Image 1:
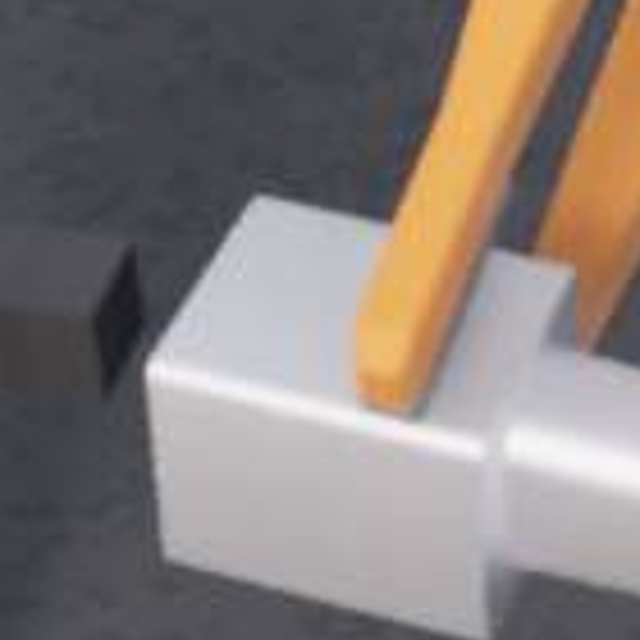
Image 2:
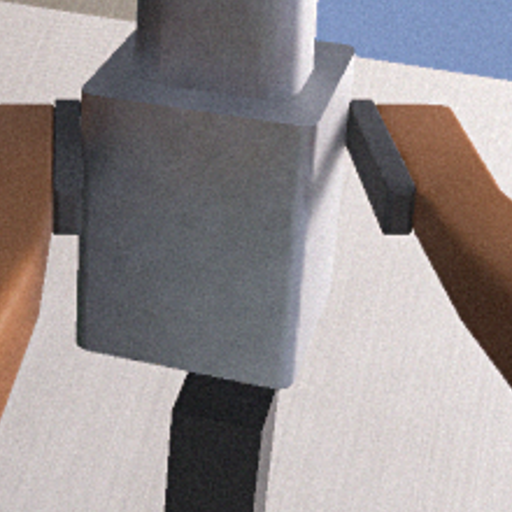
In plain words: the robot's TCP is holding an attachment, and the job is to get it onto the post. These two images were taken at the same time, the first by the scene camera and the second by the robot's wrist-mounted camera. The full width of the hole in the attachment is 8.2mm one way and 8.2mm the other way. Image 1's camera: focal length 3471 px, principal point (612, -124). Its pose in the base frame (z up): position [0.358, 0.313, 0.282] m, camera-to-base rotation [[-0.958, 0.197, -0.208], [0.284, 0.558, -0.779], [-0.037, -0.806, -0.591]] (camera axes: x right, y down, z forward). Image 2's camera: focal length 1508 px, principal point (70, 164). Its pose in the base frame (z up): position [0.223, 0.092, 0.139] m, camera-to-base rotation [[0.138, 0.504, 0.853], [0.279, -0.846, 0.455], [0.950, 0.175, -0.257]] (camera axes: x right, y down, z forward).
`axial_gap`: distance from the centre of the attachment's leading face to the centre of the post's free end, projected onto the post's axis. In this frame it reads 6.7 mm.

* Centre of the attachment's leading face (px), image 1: (211, 375)
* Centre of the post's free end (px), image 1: (119, 321)
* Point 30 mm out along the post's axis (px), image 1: (551, 386)
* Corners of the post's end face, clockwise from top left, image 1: (132, 238), (146, 324), (105, 405), (90, 318)
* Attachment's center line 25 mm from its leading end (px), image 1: (564, 463)
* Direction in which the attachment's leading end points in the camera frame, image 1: [-0.95, -0.19, 0.26]
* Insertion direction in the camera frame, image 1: [-0.97, -0.11, 0.22]
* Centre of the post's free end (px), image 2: (226, 392)
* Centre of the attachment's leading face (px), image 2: (207, 317)
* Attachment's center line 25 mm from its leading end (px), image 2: (225, 42)
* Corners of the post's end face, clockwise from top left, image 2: (193, 357), (280, 375), (262, 431), (171, 410)
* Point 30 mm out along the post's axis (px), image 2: (256, 85)
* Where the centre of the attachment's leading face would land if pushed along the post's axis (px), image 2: (202, 378)
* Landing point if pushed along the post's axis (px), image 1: (117, 361)
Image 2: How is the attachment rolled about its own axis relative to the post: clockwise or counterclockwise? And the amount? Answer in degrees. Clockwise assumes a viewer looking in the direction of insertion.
Clockwise, 1 deg
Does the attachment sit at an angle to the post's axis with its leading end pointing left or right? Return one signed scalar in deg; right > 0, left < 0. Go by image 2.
1
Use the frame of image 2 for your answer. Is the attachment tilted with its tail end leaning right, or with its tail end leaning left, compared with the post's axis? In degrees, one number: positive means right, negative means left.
-1
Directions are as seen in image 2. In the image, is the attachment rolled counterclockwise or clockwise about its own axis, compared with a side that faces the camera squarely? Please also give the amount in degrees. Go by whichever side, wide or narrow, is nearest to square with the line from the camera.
Clockwise, 13 deg
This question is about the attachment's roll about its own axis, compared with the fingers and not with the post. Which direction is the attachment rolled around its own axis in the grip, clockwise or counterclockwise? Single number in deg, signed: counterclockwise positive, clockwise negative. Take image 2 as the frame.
-19
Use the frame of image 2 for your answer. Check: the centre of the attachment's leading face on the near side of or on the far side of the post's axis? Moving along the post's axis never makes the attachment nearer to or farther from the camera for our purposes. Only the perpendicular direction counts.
Far side
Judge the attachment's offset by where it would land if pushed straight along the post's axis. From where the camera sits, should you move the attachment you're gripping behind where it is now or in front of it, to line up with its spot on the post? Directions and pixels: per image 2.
In front
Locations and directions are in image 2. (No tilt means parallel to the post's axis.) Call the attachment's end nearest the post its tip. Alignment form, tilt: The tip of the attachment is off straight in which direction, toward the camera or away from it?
The tip is off straight by 5° toward the camera.
